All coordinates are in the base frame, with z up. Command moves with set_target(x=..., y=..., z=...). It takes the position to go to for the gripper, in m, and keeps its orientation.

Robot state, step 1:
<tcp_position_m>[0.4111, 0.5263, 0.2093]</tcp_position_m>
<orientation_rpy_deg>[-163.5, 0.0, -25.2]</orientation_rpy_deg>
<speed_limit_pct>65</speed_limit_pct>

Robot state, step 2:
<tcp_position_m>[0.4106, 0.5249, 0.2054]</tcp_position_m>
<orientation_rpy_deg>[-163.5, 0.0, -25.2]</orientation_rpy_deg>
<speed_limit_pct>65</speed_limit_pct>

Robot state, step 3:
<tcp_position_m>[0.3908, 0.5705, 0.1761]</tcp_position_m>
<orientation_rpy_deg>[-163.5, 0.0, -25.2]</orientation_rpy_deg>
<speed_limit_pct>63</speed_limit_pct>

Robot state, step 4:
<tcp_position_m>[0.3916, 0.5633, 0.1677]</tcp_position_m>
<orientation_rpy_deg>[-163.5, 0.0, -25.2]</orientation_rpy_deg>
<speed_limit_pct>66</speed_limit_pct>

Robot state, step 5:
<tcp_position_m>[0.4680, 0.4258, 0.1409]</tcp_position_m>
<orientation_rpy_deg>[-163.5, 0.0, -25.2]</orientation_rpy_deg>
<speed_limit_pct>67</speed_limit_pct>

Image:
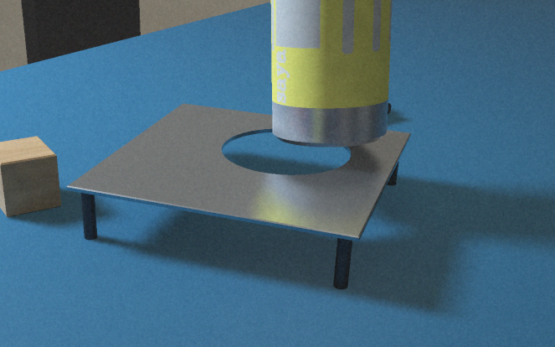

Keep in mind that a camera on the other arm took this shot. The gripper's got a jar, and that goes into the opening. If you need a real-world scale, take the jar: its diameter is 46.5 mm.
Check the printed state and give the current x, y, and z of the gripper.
[0.4680, 0.4258, 0.1409]
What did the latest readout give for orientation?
[-163.5, 0.0, -25.2]
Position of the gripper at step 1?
[0.4111, 0.5263, 0.2093]
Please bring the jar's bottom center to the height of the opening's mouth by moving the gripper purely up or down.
set_target(x=0.4680, y=0.4258, z=0.1359)
